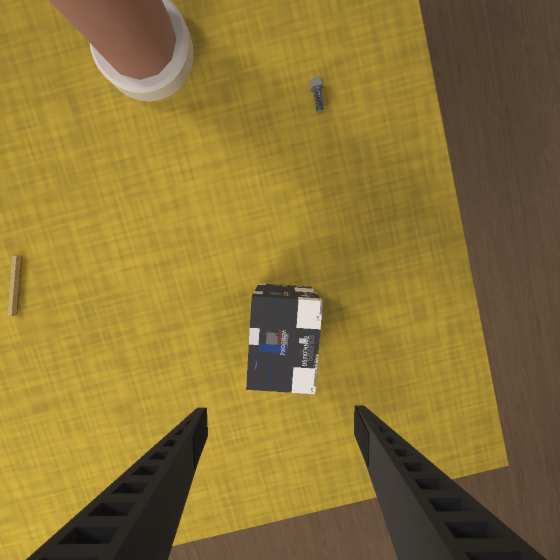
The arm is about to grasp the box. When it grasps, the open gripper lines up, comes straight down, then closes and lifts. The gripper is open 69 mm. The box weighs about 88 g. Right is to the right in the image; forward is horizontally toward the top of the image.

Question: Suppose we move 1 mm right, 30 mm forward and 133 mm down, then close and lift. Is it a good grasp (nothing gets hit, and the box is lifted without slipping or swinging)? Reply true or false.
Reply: true
